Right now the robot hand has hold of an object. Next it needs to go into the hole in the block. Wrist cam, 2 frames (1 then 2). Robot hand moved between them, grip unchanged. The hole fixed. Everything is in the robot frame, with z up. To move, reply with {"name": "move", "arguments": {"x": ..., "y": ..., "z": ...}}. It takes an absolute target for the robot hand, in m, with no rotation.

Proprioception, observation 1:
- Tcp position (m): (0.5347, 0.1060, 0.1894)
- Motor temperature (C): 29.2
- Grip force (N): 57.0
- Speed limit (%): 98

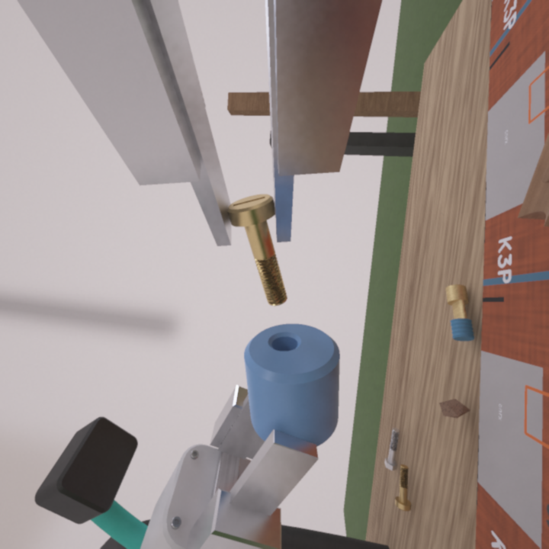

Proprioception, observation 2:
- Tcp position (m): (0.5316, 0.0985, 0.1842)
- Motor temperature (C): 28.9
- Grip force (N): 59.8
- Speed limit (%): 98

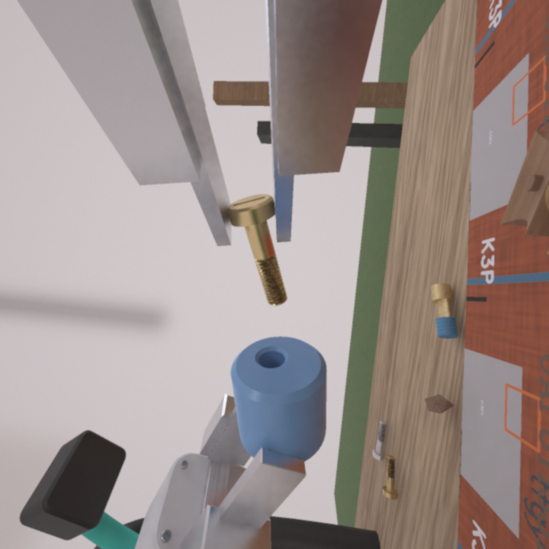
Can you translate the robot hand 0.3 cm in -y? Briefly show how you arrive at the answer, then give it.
Now at (0.5316, 0.0985, 0.1842)
Move by (0.0000, -0.0030, 0.0000)
x: 0.5316 + 0.0000 = 0.5316
y: 0.0985 - 0.0030 = 0.0955
z: 0.1842 + 0.0000 = 0.1842
Answer: {"name": "move", "arguments": {"x": 0.5316, "y": 0.0955, "z": 0.1842}}
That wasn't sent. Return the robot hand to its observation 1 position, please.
{"name": "move", "arguments": {"x": 0.5347, "y": 0.1060, "z": 0.1894}}
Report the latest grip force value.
59.8 N
